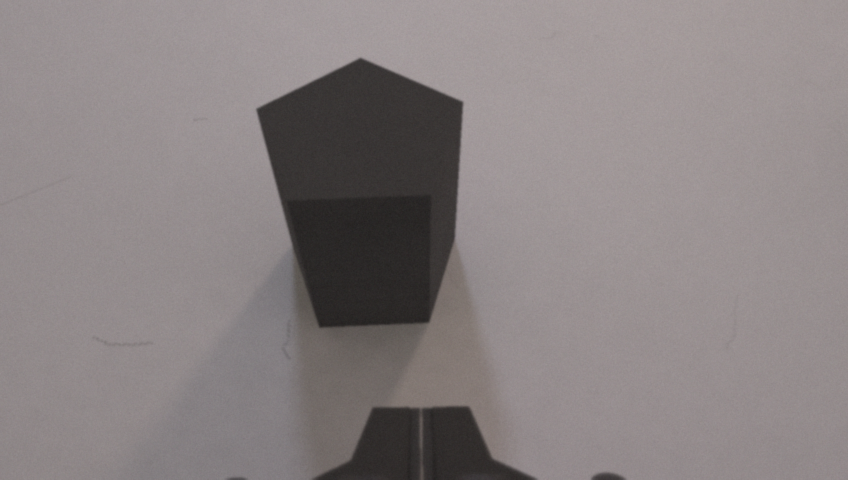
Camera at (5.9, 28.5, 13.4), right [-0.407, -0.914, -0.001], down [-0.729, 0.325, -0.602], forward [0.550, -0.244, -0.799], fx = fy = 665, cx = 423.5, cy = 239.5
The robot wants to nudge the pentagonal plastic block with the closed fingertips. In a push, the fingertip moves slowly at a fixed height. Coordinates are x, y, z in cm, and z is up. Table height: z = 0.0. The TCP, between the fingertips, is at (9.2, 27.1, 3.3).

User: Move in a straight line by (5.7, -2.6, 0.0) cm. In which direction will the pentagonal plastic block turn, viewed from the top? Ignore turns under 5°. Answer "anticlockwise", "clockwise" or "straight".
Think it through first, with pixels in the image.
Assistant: The push goes from (421, 450) to (425, 156).
In the image, it goes mostly up.
The center of mass is at (367, 204). Projected to the push's height, it's at (364, 171).
The push's line passes right of the center of mass.
Pushing up, right of the center of mass, turns it counterclockwise.
Answer: anticlockwise

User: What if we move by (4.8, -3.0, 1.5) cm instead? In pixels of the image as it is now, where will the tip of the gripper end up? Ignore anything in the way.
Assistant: (465, 127)

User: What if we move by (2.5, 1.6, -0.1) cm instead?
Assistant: (277, 354)
